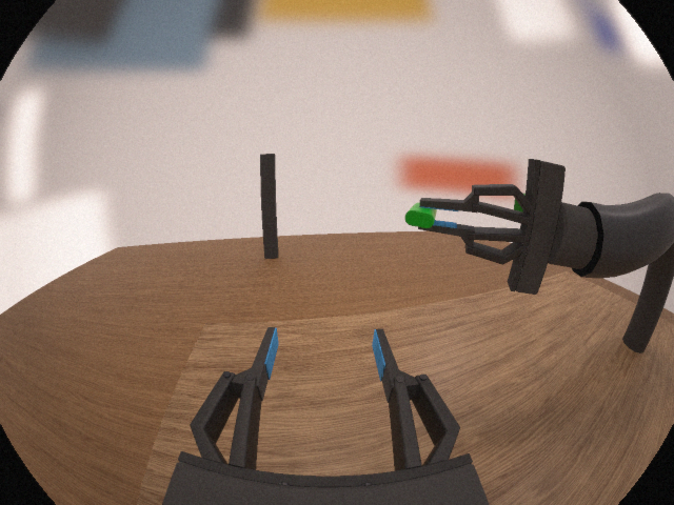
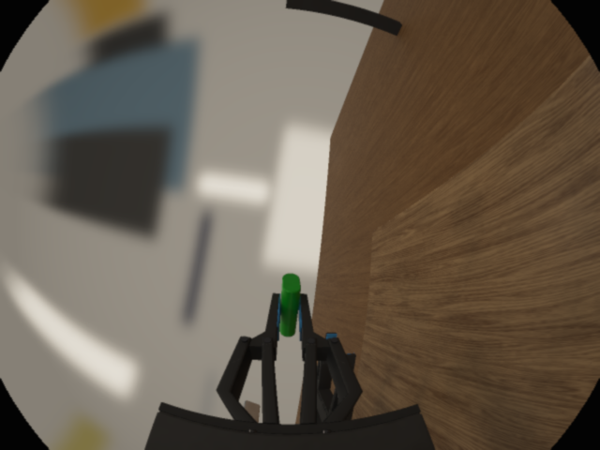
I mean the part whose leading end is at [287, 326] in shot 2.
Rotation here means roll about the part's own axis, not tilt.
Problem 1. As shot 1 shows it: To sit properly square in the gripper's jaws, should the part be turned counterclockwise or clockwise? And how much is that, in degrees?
Counterclockwise, 3.3°
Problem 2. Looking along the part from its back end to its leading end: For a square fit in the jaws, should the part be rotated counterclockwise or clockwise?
Clockwise
